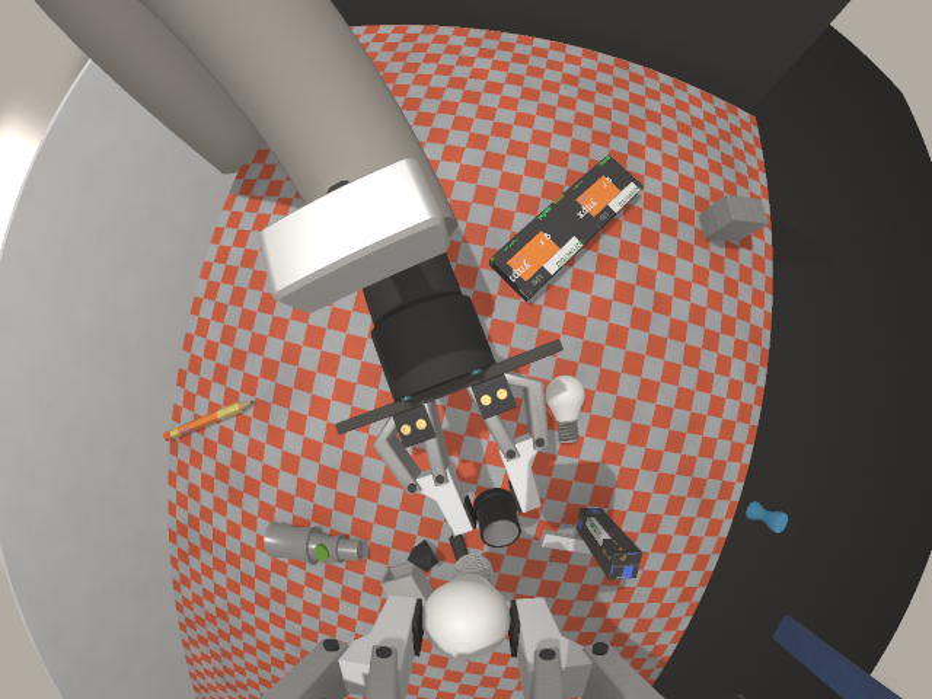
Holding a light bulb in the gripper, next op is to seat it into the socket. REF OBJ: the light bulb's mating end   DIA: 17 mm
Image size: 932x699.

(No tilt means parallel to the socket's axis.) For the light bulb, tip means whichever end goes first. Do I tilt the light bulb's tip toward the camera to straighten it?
Yes.
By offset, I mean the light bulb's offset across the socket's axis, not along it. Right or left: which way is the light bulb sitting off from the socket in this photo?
left
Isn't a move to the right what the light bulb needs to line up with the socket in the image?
Yes
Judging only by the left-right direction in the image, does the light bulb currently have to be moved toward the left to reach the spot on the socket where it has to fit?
No
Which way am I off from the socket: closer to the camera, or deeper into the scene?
Closer to the camera.
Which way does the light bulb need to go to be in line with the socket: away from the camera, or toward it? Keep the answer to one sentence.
It needs to go away from the camera.
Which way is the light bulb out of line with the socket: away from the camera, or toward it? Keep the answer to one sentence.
It is out of line toward the camera.
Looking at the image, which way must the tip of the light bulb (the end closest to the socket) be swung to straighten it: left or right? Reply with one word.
left
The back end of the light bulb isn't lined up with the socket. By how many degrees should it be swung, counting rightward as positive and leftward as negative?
+6°
